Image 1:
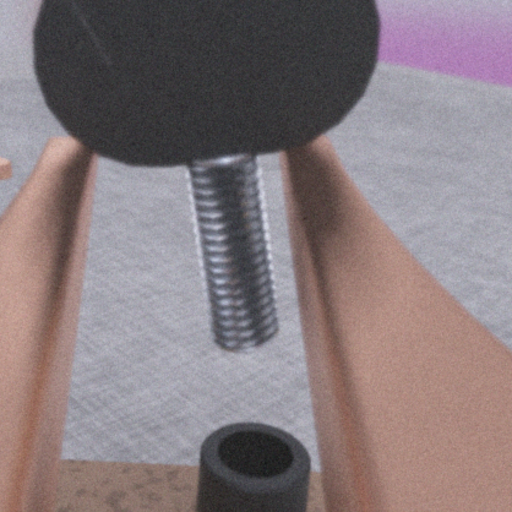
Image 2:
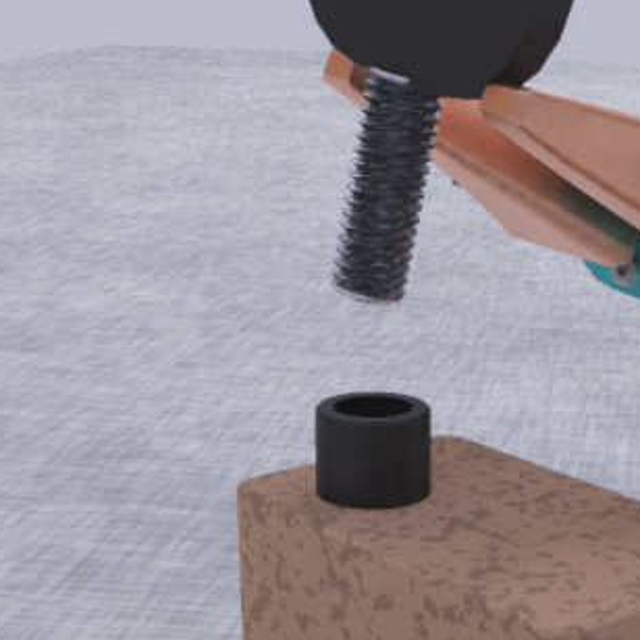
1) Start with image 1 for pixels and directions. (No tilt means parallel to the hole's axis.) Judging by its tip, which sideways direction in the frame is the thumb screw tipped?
Right
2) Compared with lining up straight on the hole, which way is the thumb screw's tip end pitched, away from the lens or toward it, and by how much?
Away from the lens, 7°
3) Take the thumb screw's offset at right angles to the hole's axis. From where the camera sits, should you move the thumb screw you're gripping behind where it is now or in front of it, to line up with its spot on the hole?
In front
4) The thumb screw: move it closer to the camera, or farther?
Closer
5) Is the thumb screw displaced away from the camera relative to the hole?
Yes
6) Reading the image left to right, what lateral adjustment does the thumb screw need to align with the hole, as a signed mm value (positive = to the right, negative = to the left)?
+2.7 mm
